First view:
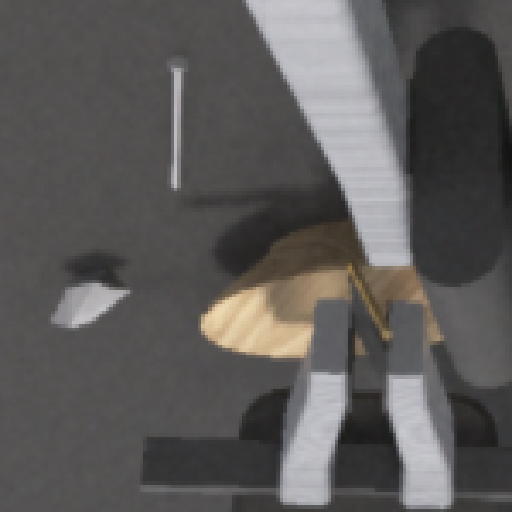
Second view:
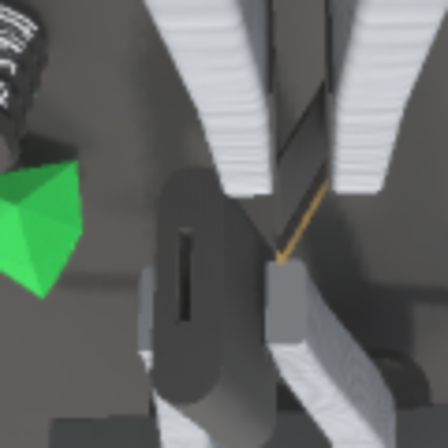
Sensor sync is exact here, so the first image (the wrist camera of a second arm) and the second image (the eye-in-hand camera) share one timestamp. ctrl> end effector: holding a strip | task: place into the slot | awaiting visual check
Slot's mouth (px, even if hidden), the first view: (493, 259)
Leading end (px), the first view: (369, 295)
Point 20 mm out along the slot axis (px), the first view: (506, 309)
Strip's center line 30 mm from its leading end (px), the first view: (369, 350)
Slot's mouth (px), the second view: (184, 273)
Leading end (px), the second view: (303, 223)
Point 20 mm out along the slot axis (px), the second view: (144, 231)
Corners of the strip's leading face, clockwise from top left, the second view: (322, 183), (328, 186), (283, 265), (276, 262)
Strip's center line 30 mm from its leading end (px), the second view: (300, 127)
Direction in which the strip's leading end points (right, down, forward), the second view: [0.02, 0.52, 0.86]
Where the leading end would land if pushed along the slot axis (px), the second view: (320, 251)
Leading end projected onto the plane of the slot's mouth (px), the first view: (353, 262)

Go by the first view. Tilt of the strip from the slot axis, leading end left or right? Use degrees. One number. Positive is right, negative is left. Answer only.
+11

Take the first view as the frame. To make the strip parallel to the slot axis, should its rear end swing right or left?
Right

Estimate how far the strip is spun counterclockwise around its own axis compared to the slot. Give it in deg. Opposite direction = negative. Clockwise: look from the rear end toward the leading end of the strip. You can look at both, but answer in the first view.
-27

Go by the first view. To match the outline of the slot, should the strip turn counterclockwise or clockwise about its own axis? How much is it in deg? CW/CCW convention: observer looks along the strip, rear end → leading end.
Counterclockwise, 27°

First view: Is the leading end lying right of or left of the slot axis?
Left

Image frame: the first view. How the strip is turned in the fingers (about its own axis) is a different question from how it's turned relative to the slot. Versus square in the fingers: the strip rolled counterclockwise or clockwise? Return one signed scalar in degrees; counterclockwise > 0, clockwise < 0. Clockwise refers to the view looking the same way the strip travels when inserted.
-28

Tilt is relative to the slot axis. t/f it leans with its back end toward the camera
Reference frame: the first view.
false

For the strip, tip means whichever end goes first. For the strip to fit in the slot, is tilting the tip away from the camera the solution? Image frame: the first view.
Yes

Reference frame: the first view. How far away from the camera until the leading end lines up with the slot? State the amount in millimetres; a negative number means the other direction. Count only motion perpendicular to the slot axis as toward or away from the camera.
-9.5

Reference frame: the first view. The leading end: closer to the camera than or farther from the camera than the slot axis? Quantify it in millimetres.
Farther, 9.5 mm

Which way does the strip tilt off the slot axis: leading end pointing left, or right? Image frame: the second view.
Left
